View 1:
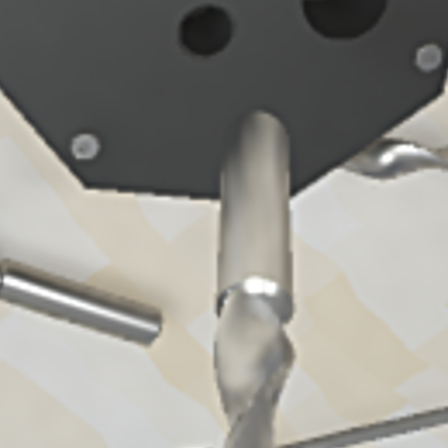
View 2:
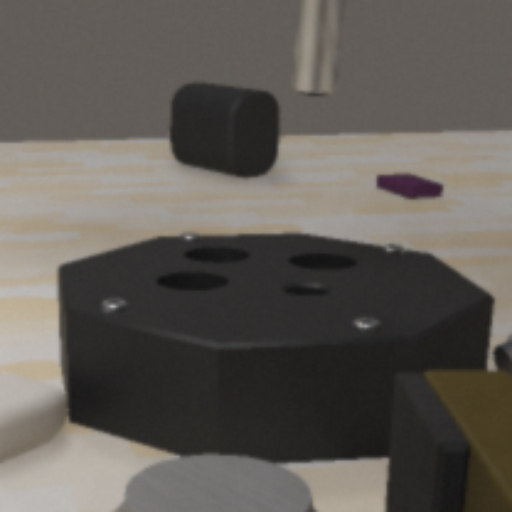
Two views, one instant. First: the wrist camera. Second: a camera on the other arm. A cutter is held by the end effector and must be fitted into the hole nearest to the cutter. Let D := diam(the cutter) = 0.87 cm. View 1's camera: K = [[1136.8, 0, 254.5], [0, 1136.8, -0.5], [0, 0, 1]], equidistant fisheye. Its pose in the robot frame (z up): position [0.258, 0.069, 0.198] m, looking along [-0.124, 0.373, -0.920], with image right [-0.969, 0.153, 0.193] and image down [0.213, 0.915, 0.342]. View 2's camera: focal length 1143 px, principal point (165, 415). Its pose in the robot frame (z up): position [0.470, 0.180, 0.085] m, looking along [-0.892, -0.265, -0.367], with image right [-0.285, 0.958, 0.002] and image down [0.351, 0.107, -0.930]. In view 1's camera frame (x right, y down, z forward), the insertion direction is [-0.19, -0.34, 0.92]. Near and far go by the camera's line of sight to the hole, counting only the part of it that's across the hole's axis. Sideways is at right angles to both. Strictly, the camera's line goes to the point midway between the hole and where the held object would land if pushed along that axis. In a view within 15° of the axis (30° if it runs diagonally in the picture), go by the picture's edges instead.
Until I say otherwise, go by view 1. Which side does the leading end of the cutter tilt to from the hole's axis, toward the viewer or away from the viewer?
toward

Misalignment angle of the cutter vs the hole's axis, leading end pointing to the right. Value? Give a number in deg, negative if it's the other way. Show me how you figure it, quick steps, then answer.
Leading end at (255, 135)
50 mm back along its center line: (255, 407)
If it were straight, that would be at (353, 361)
The difference has a component of 109.6 px to the left
At about 10.08 px/mm, that's 109.6 / 10.08 = 10.9 mm
Its rear end leans asin(10.9 / 50) = 13° that way, so its leading end points to the right
So: 13

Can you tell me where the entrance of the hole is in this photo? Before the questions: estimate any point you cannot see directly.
(207, 33)

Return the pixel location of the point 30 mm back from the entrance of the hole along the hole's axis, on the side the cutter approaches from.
(240, 110)

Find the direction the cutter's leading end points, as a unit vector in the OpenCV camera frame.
[0.00, -0.45, 0.89]

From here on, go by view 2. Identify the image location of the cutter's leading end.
(313, 90)

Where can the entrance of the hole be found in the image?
(306, 289)

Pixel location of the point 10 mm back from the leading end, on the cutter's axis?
(318, 37)

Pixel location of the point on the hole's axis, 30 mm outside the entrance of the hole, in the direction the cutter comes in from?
(314, 140)

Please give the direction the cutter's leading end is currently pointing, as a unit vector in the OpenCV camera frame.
[-0.02, 0.83, 0.56]

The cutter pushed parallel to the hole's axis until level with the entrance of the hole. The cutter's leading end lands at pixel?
(304, 288)

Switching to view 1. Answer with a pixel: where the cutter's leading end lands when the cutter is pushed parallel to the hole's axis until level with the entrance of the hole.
(209, 29)
